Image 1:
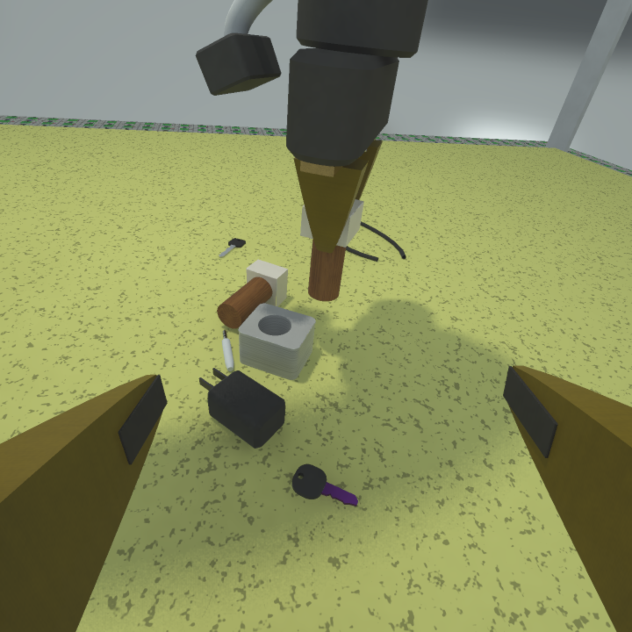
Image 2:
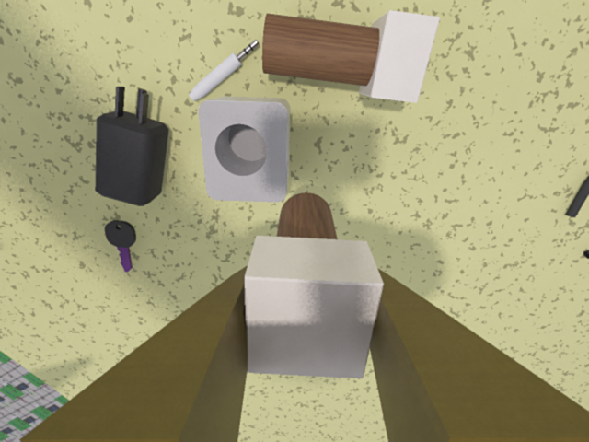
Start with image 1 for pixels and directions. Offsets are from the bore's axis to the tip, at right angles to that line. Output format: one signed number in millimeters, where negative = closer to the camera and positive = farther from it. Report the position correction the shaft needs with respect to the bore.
-23.3

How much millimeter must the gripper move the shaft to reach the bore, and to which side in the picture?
37.4 mm to the left

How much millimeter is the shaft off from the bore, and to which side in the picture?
37.4 mm to the right

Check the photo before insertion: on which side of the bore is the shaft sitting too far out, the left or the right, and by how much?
The right, 37.4 mm
